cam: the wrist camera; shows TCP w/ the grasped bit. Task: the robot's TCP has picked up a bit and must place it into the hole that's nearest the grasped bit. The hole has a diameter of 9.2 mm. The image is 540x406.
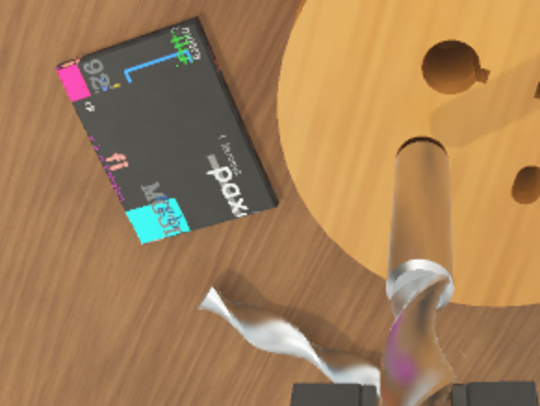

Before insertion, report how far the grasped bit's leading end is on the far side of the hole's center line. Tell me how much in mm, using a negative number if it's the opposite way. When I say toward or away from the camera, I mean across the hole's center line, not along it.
-4.1

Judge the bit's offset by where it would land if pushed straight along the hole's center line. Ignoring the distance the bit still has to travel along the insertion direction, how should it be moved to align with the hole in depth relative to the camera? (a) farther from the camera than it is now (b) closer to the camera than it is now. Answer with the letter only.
a

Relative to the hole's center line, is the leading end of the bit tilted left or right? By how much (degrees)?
1 degree right

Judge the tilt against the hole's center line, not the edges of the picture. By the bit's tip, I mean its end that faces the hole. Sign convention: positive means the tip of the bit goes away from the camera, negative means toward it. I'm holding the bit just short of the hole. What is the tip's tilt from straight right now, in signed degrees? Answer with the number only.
2

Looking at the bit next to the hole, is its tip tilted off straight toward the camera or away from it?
Its tip is tilted off away from the camera.
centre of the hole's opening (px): (421, 159)
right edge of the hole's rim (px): (447, 158)
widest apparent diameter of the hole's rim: 52 px
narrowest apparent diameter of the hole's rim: 46 px
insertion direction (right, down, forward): [0.00, -0.35, 0.94]
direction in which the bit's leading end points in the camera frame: [0.02, -0.32, 0.95]
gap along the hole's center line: 9.4 mm
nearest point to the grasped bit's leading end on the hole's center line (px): (422, 185)
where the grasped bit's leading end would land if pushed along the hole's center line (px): (421, 138)
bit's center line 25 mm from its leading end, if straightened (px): (424, 243)
